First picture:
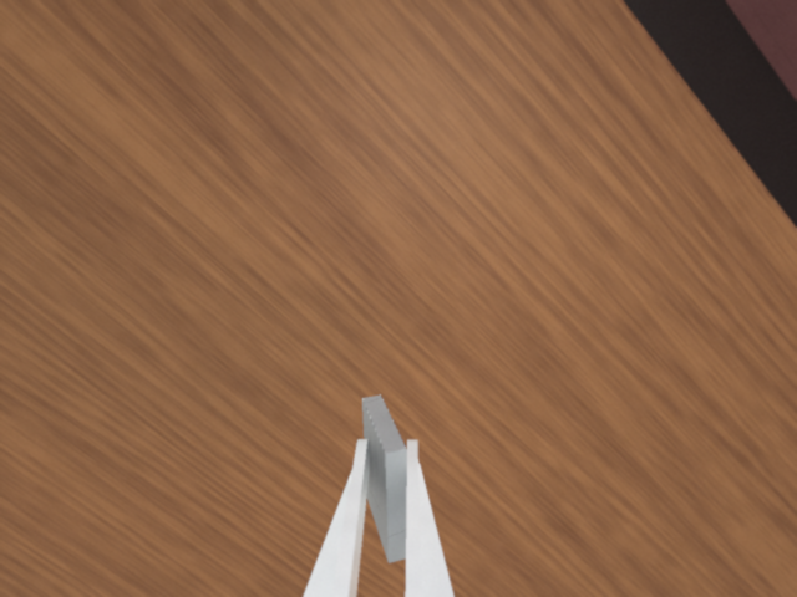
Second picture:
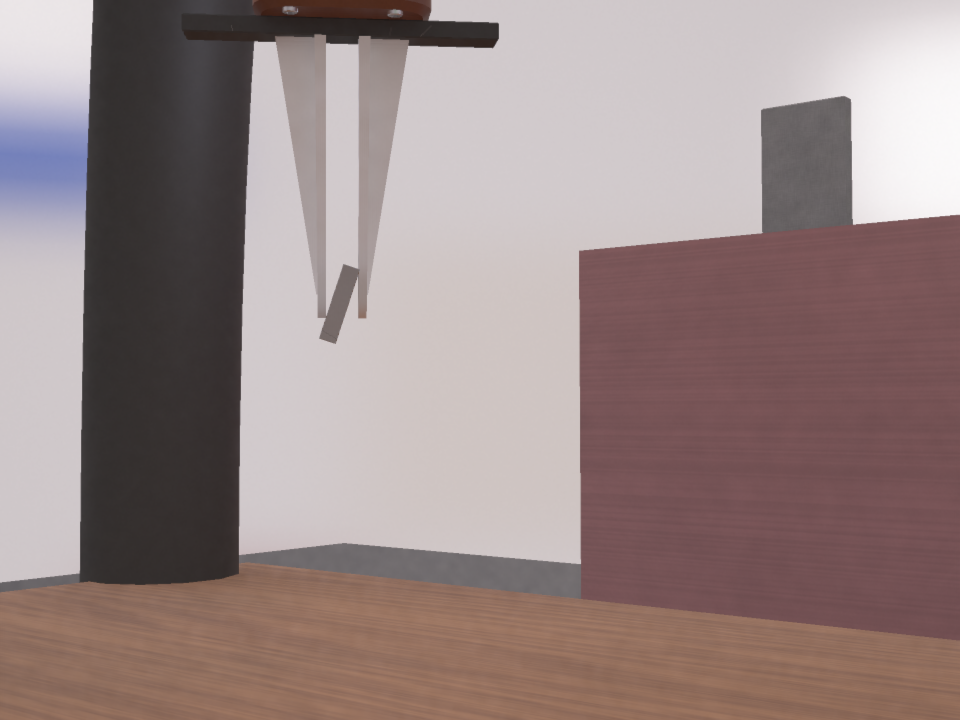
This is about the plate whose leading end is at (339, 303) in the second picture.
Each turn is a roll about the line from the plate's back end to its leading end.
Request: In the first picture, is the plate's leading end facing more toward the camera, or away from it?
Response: away

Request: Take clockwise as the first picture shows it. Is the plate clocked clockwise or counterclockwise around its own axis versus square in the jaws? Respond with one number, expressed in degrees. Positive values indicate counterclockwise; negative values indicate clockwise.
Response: 18

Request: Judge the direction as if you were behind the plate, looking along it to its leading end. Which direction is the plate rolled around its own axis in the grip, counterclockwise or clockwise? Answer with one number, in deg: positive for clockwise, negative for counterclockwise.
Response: -18
